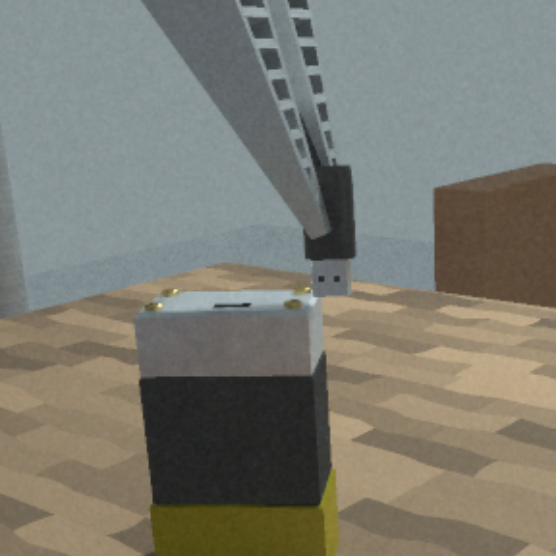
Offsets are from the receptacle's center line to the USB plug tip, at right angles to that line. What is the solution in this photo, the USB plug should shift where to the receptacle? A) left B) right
A

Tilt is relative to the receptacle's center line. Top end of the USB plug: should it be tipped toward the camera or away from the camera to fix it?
toward

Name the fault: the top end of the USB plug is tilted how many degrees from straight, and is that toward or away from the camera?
8 degrees away from the camera

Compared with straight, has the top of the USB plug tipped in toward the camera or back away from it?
It has tipped 8 degrees back away from the camera.
